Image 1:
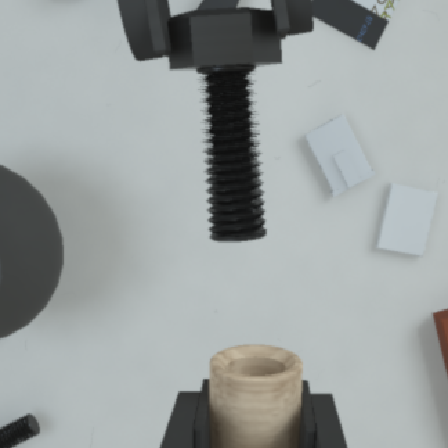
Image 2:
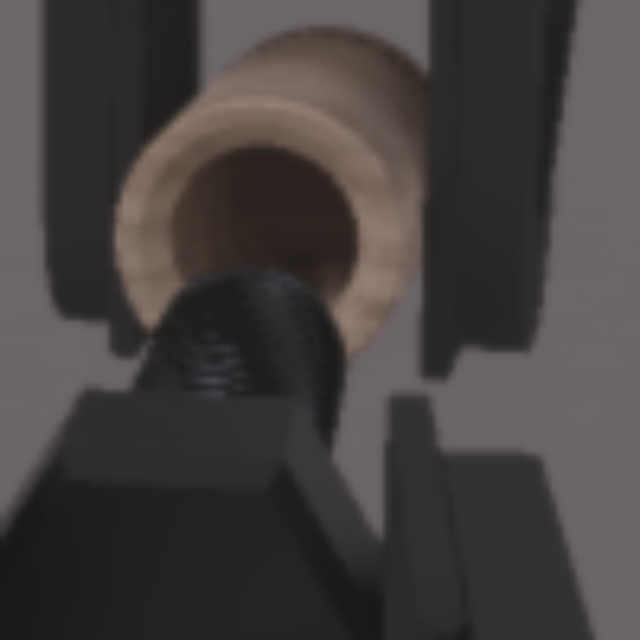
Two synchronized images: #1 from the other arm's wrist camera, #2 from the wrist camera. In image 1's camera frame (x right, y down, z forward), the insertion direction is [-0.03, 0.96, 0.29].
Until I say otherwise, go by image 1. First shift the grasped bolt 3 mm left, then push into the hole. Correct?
No. That move goes the wrong way. Tilt the grasped bolt's tail end 5 deg right and 4 deg to the near side, pivoting on its tip. Move the grasped bolt 3 mm right. Then push it straight in.
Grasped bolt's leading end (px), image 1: (238, 237)
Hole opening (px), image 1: (256, 360)
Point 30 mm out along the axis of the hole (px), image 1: (259, 189)
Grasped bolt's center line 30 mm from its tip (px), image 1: (224, 50)
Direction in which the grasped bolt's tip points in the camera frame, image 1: [0.06, 0.97, 0.23]
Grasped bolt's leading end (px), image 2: (249, 357)
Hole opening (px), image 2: (259, 245)
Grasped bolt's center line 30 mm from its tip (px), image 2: (180, 591)
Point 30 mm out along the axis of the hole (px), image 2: (147, 388)
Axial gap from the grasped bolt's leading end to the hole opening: 22 mm
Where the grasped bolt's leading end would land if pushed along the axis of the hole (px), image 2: (321, 256)
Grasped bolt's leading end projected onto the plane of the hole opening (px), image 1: (236, 359)
